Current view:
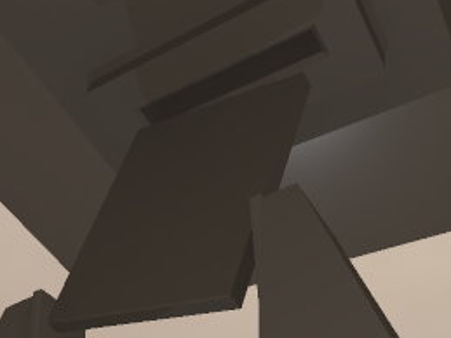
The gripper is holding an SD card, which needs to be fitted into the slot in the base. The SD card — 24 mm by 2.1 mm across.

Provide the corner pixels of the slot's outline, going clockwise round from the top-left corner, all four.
(138, 112), (311, 31), (322, 53), (151, 130)

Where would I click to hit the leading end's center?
(218, 108)

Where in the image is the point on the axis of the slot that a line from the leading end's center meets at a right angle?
(218, 109)

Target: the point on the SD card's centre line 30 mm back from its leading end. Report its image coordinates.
(140, 301)

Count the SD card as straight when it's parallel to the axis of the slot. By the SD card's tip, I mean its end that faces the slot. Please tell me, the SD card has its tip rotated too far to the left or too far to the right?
Too far to the right.

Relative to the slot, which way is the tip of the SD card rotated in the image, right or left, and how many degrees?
Right, 6 degrees

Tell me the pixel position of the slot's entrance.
(224, 85)

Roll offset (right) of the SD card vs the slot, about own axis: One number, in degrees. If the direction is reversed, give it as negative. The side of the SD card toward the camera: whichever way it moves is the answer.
0

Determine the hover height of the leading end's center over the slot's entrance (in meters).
0.0051 m

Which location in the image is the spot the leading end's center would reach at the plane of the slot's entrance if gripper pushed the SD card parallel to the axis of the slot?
(224, 84)

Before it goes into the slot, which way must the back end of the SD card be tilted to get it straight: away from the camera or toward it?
The back end must be tilted 6° toward the camera.
